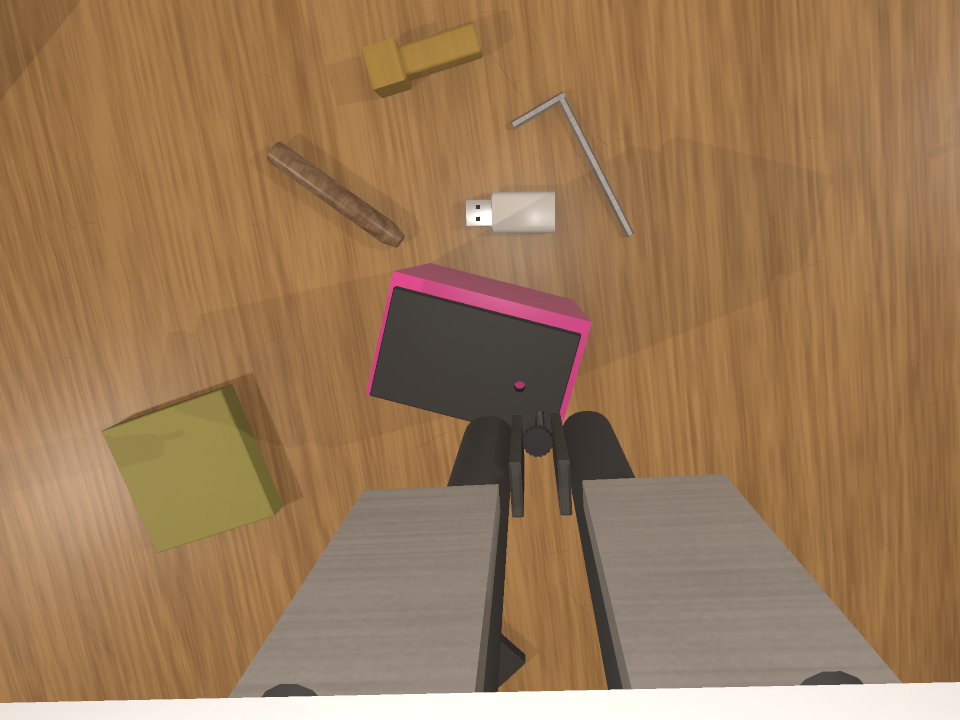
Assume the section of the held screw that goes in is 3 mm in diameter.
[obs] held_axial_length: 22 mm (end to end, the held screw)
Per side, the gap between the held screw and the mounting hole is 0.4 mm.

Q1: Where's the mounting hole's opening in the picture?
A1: [519, 386]
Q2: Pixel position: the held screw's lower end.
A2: [541, 415]
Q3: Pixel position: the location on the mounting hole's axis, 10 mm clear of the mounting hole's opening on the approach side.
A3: [519, 393]
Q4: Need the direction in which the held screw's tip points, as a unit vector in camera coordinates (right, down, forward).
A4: [0.12, -0.21, 0.97]
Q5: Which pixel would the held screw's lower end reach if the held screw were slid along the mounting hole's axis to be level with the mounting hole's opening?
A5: [538, 383]
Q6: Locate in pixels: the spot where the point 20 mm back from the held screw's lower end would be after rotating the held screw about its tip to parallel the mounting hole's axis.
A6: [542, 437]
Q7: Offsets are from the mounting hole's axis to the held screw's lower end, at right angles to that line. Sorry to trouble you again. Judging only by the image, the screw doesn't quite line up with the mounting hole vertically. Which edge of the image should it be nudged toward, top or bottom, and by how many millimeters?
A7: Bottom, 1 mm
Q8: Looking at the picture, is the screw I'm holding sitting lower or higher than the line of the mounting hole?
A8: higher
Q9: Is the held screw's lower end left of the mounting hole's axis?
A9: no
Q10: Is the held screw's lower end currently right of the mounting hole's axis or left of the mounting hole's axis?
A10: right
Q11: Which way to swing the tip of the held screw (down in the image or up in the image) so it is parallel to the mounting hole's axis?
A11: down
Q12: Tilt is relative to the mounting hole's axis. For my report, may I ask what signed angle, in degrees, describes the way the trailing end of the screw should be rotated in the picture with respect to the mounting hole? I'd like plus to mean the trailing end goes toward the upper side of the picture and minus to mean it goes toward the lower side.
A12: +2°
